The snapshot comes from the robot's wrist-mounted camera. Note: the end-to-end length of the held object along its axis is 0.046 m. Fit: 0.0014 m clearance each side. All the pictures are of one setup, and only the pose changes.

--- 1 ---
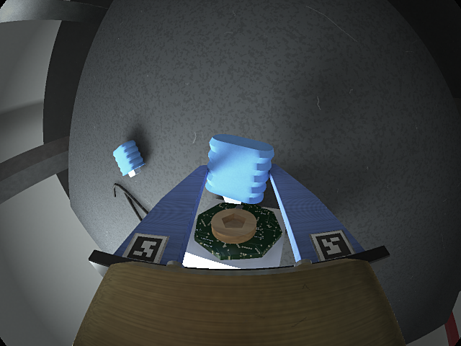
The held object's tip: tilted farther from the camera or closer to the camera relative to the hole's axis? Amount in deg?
farther, 3°

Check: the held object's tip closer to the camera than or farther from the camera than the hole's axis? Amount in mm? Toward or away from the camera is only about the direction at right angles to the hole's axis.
closer, 2.6 mm

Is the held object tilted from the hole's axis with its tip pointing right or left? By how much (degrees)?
left, 9°

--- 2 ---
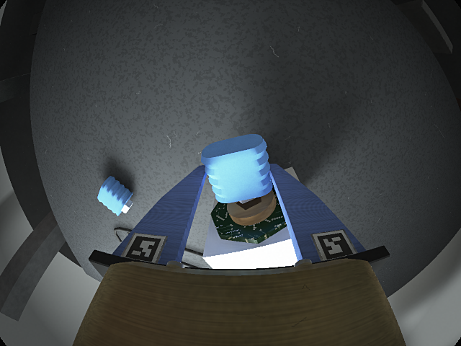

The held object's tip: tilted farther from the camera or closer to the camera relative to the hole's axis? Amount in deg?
farther, 7°

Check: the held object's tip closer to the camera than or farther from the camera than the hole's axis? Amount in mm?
farther, 3.4 mm

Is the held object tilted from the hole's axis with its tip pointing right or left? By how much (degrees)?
left, 7°

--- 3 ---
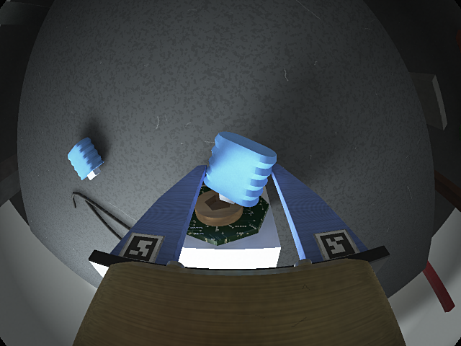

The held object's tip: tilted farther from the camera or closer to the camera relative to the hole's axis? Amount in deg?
farther, 2°

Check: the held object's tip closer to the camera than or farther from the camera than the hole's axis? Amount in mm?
closer, 1.5 mm

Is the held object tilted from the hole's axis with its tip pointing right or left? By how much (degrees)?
left, 19°

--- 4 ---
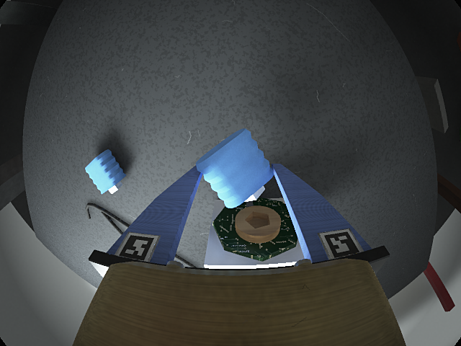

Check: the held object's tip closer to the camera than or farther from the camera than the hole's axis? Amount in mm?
closer, 0.8 mm

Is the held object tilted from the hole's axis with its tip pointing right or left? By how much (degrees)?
right, 32°

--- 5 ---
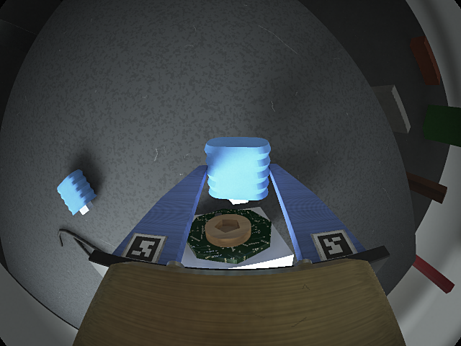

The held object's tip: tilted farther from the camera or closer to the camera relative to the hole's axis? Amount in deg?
farther, 10°

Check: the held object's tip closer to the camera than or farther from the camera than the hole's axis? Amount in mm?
closer, 1.4 mm

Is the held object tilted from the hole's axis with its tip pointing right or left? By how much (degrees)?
left, 1°

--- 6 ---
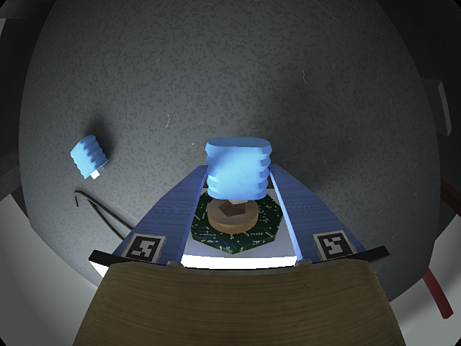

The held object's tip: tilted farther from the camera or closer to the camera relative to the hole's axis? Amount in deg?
0°

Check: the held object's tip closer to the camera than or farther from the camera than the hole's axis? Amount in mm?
farther, 7.1 mm

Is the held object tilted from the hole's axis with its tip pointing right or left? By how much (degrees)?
left, 2°

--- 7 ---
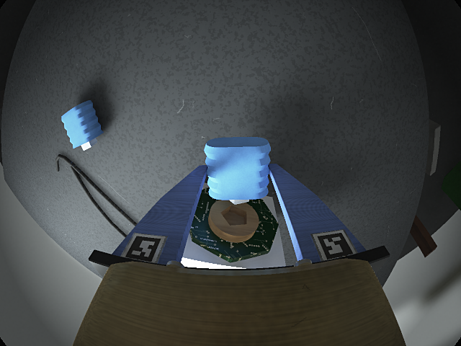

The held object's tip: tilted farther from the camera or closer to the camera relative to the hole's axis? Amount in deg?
closer, 3°

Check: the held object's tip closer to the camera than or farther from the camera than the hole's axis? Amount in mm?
farther, 10.1 mm

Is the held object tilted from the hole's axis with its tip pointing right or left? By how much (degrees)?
right, 17°

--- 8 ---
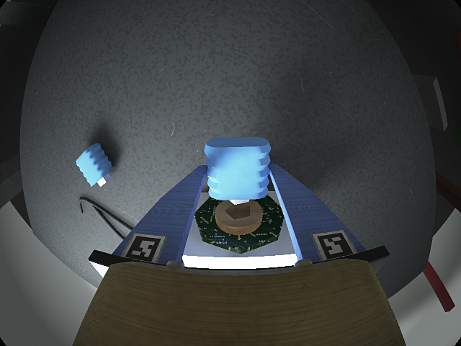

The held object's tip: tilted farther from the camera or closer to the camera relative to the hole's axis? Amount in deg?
0°

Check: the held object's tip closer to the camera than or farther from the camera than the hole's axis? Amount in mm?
0.0 mm

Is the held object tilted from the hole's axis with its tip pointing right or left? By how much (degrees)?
0°
